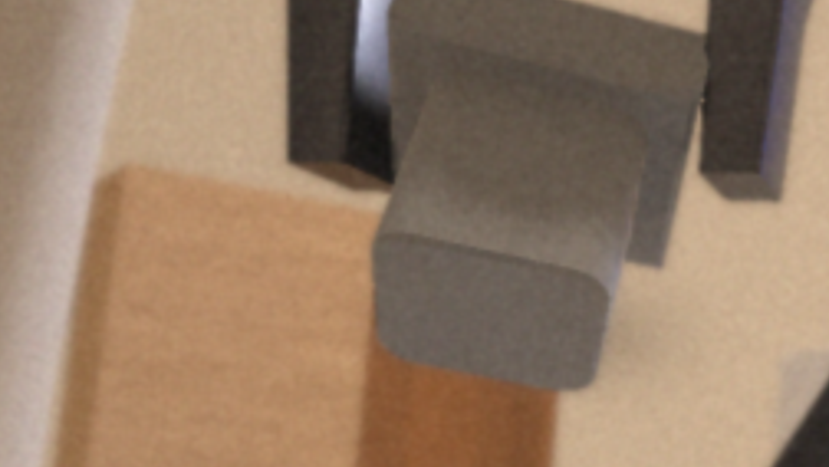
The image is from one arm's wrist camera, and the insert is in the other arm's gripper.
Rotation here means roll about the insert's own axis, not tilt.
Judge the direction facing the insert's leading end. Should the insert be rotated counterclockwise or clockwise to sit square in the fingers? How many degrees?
19° counterclockwise
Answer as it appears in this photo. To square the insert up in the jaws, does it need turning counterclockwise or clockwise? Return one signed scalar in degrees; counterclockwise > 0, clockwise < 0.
19
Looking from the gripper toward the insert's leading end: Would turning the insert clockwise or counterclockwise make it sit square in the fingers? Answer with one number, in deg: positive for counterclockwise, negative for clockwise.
-19
